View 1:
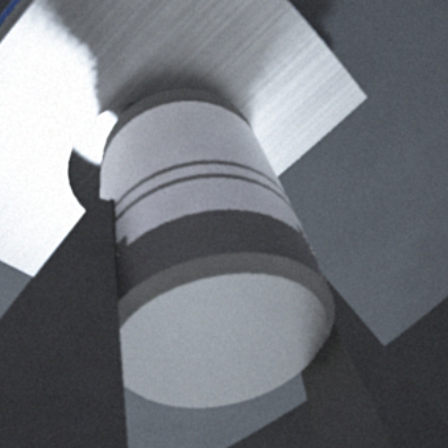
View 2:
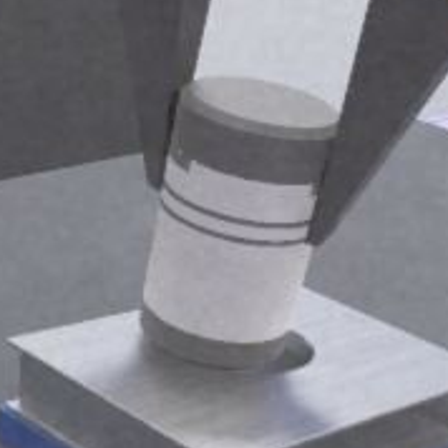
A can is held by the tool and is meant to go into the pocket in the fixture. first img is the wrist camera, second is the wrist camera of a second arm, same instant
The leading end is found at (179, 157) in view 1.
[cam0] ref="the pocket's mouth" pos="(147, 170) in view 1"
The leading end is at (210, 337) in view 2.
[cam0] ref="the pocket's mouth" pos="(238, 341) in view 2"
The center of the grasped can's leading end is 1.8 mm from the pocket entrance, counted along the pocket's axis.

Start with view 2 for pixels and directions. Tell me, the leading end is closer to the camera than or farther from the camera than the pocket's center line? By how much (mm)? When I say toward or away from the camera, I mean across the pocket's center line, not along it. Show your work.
View 2: leading end at (210, 337), pocket at (238, 341)
View 1: leading end at (179, 157), pocket at (147, 170)
Let g be the gap along the axis, d the offset away from view 2's camera, and s the offset to the right in view 2
s ≈ -7.6 mm
In view 2 it looks 0.0 mm out along the axis: 0.93 g + 0.36 d = 0.0
In view 1 it looks -1.3 mm out along the axis: 0.61 g + 0.78 d - 0.17 s = -1.3
Solving: g = 1.8 mm, d = -4.8 mm
Answer: closer, 4.8 mm

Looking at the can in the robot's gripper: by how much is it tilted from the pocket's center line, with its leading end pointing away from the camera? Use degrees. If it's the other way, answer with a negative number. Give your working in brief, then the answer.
If it were straight, the can would be seen about 69° from end-on
It's seen about 65° from end-on
Its rear end leans 69 - 65 = 4° closer to the camera, so its leading end points farther from the camera
Answer: +4

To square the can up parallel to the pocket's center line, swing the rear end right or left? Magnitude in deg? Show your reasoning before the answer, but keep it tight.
Leading end at (210, 337)
50 mm back along its center line: (255, 140)
If it were straight, that would be at (241, 134)
The difference has a component of 15.2 px right
At about 4.29 px/mm, that's 15.2 / 4.29 = 3.5 mm
Its rear end leans asin(3.5 / 50) = 4° that way, so its leading end points left
Answer: left, 4°
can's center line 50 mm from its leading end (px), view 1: (213, 310)
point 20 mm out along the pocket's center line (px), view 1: (159, 223)
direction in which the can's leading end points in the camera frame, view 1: [0.00, -0.56, 0.83]
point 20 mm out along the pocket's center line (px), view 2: (251, 267)
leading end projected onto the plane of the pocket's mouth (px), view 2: (209, 344)
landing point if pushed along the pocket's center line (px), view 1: (177, 153)

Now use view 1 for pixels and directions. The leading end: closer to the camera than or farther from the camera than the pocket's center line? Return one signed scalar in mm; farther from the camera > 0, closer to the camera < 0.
-2.6

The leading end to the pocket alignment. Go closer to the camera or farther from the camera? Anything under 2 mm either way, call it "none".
farther

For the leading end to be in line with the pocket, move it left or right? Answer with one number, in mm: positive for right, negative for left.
-8.6
